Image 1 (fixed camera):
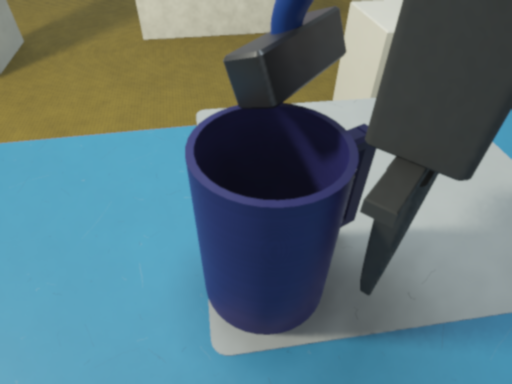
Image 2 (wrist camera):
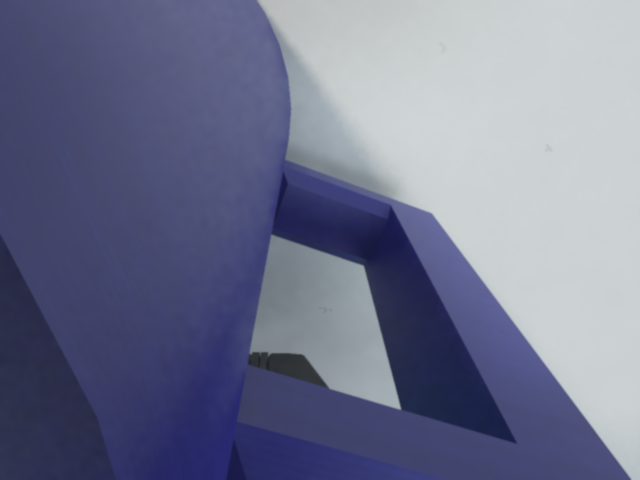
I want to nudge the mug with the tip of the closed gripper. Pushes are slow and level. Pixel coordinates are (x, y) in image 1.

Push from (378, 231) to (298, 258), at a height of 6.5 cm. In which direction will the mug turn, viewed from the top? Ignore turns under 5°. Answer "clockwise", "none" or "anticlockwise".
clockwise

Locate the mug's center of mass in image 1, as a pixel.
(276, 226)
